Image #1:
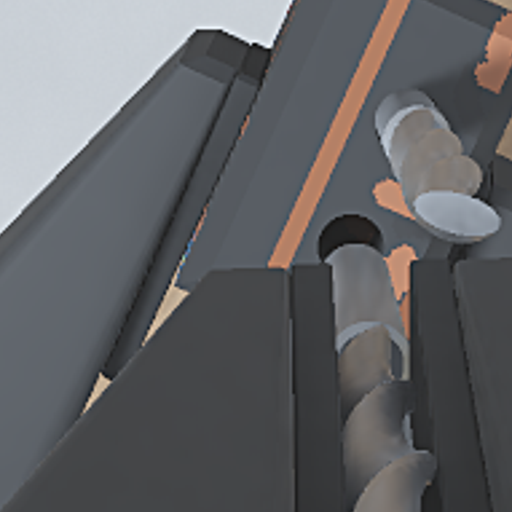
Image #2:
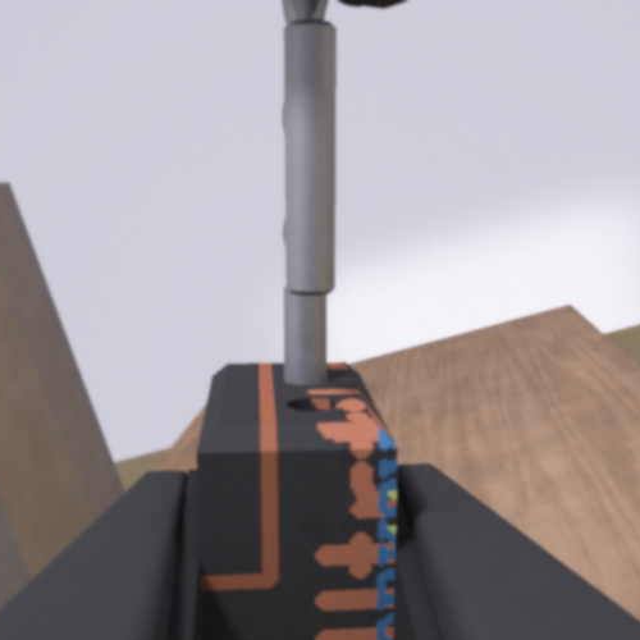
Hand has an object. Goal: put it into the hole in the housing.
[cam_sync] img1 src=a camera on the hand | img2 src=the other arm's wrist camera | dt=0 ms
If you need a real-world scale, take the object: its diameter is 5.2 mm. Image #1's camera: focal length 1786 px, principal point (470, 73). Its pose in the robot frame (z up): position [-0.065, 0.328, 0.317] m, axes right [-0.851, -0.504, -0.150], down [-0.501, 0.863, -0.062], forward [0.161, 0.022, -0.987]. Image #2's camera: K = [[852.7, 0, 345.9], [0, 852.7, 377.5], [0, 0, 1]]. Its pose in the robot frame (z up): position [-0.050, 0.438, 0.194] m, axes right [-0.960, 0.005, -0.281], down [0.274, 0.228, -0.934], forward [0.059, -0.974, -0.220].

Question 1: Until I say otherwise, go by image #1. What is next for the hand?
It's lined up and straight, so guide it straight in.
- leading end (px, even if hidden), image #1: (355, 276)
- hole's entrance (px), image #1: (350, 246)
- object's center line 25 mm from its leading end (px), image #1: (368, 358)
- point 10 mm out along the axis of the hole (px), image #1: (355, 271)
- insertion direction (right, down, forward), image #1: [-0.10, -0.09, 0.99]
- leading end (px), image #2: (310, 293)
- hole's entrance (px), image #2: (311, 404)
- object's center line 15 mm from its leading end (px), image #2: (310, 146)
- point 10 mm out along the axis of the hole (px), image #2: (311, 313)
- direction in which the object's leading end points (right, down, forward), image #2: [-0.01, 0.97, 0.23]
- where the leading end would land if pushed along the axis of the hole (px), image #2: (310, 404)
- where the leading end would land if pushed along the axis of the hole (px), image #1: (349, 245)
